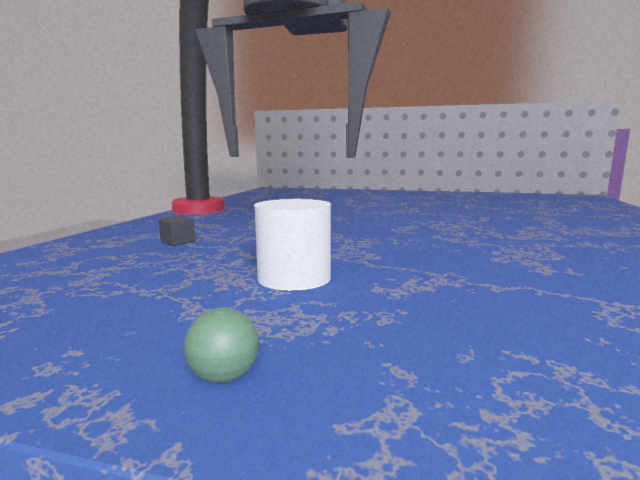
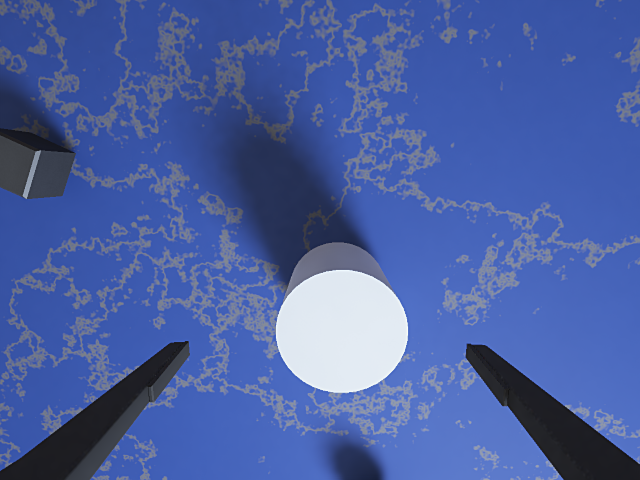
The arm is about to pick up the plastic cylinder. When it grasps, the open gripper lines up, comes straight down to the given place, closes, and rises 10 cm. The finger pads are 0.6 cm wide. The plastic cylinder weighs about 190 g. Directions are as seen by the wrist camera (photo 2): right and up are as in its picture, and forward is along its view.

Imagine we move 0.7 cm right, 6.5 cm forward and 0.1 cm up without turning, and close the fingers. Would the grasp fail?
No

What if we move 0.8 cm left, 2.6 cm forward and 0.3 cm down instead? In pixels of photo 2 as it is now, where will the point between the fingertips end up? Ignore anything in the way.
[306, 336]

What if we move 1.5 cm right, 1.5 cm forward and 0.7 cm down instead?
[362, 353]
